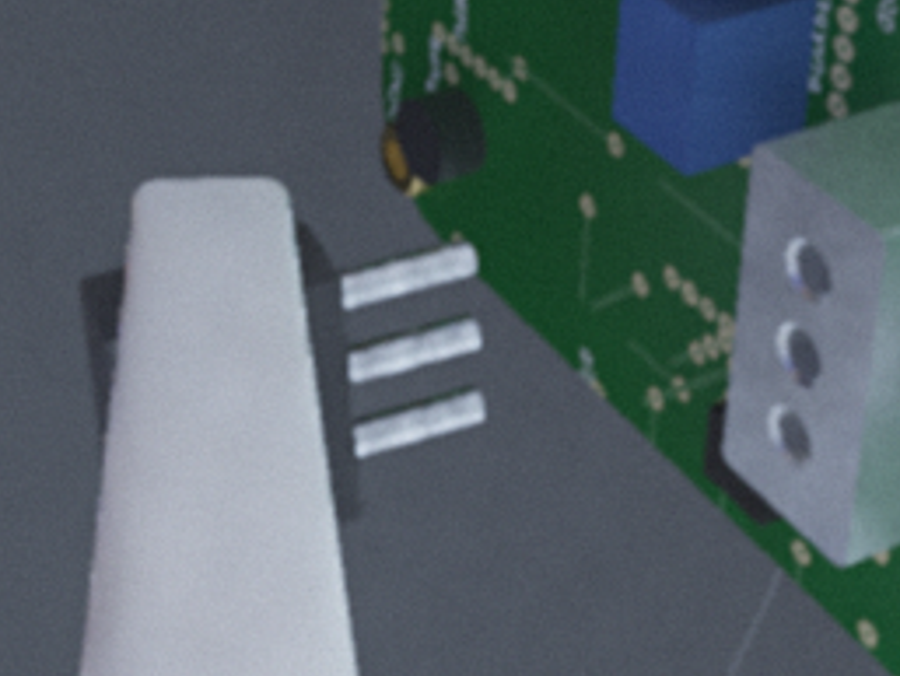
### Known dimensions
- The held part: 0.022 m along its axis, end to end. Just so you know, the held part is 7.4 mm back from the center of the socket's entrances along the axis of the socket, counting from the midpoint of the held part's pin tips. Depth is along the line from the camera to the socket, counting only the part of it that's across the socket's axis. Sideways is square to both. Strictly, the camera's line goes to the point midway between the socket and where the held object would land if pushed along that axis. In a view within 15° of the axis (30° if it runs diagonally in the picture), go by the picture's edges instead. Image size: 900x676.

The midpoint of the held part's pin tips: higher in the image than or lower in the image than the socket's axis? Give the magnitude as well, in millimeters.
6.6 mm higher
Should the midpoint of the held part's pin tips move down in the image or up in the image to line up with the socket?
down
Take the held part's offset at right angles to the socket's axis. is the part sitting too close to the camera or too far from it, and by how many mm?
too far from the camera, 18.8 mm
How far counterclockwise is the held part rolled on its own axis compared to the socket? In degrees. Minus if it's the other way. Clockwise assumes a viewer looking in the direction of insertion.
+2
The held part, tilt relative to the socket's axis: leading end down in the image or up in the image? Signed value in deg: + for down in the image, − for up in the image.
+3
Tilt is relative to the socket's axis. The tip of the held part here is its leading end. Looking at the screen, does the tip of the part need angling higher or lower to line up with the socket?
Higher
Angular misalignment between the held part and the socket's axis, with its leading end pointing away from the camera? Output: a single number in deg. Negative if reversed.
-10
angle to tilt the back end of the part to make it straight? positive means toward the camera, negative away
+10°
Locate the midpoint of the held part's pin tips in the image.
(472, 330)
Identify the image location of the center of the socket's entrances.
(799, 355)
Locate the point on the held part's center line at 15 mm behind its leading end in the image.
(223, 400)
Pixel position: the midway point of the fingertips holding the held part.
(213, 365)
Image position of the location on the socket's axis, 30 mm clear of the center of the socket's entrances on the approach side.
(278, 540)
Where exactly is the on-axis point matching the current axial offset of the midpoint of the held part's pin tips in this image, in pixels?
(680, 398)
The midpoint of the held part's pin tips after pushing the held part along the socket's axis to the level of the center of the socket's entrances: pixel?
(580, 295)
